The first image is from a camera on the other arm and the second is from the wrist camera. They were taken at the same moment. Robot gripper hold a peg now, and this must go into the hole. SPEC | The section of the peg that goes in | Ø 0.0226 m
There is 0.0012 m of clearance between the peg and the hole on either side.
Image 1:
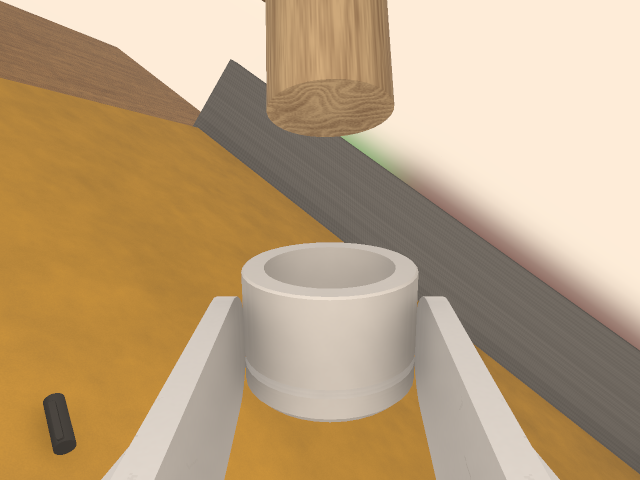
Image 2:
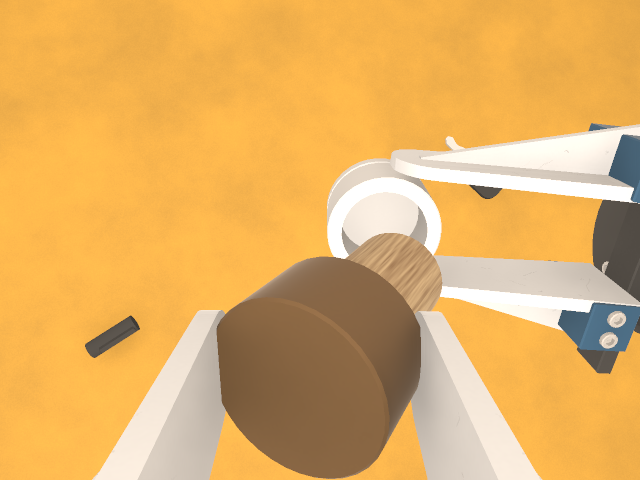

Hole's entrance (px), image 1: (329, 265)
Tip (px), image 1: (330, 111)
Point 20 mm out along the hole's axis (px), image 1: (329, 160)
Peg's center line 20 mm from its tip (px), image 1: (326, 12)
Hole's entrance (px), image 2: (384, 233)
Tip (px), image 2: (396, 277)
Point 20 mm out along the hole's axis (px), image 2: (392, 262)
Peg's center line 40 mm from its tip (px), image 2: (318, 363)
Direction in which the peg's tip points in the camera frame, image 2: [0.46, -0.32, 0.83]
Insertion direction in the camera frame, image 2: [0.00, -0.38, 0.92]
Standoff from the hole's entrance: 28.7 mm
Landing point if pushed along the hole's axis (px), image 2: (383, 232)
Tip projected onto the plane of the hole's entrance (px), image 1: (330, 264)

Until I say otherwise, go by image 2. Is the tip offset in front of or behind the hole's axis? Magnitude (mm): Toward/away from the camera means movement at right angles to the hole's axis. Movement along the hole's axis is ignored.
In front, 0.3 mm

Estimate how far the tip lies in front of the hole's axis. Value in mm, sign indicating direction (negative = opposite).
0.3

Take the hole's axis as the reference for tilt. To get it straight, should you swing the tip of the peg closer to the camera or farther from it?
closer

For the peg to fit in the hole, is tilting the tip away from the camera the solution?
No

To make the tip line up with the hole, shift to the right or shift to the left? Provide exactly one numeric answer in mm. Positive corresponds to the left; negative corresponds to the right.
-0.2

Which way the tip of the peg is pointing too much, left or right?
It points too much to the right.

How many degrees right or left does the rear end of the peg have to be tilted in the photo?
26° right.

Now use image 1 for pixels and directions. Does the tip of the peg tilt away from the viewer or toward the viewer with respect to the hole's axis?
Toward
